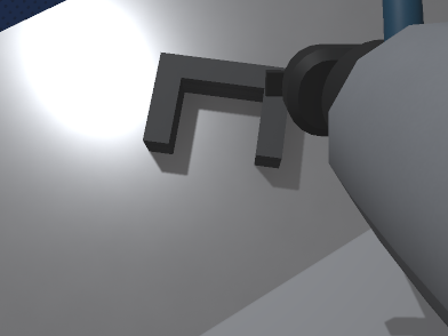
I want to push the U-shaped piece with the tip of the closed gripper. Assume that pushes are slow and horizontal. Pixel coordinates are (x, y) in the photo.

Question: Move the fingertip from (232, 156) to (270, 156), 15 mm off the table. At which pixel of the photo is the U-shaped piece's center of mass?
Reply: (221, 100)

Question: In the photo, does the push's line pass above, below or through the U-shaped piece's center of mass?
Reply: Below it

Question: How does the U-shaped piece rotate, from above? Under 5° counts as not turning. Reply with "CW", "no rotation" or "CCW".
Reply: CCW
